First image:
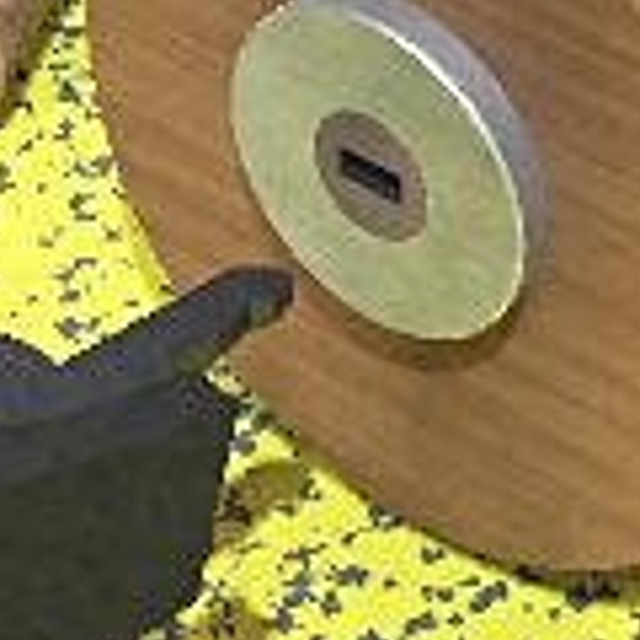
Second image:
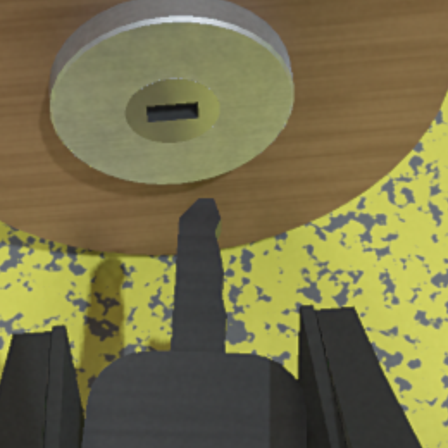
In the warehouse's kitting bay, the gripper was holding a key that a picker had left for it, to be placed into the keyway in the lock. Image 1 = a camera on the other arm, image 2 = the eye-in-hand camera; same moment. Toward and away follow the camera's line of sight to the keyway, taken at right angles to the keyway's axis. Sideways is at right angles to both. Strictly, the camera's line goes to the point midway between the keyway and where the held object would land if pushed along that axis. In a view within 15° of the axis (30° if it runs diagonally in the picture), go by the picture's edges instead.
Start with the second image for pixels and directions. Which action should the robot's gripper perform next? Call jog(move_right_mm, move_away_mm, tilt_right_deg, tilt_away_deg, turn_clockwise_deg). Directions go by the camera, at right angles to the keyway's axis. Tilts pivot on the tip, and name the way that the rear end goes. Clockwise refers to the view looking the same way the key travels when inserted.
jog(-3.1, -0.3, 7, 4, 0)
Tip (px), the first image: (285, 284)
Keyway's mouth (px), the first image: (370, 176)
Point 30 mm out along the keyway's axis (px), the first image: (129, 364)
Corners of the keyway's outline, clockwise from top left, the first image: (339, 145), (402, 177), (402, 207), (339, 174)
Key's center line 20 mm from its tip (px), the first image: (96, 390)
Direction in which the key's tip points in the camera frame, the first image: [0.73, -0.30, 0.62]
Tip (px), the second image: (206, 205)
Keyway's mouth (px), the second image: (172, 112)
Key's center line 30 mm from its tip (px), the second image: (195, 429)
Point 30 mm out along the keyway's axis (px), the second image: (189, 315)
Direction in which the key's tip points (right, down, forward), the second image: [0.06, -0.87, 0.50]
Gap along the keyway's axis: 14.8 mm
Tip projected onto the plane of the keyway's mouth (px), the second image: (197, 111)
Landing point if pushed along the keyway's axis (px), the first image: (400, 193)
